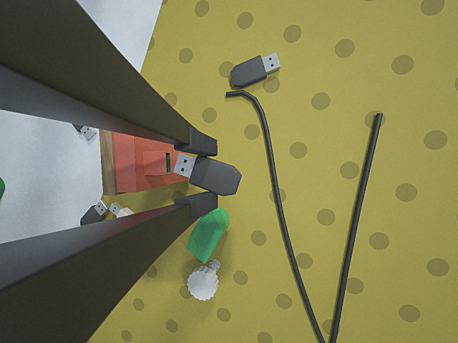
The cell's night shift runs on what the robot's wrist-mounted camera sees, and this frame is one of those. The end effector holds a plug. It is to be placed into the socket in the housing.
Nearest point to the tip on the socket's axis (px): (178, 162)
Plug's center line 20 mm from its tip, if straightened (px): (208, 161)

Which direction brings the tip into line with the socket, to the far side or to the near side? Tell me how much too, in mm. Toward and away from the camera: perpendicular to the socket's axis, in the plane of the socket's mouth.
Far side, 0.7 mm

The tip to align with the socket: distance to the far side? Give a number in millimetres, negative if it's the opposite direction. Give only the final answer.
0.7

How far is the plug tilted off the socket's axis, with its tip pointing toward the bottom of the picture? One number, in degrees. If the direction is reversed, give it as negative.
-20

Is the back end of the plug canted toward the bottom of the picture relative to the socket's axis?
Yes
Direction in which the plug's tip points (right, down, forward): [-0.92, -0.32, 0.23]
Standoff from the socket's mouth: 6.6 mm
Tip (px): (177, 162)

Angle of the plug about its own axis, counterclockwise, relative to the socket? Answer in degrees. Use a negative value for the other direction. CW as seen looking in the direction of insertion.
-4
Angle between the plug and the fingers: 90°
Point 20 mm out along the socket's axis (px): (198, 162)
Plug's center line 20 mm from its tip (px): (206, 173)
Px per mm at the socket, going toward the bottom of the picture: 1.6
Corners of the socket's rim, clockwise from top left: (165, 152), (169, 153), (170, 172), (166, 173)
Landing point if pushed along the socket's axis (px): (167, 162)
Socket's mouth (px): (168, 162)
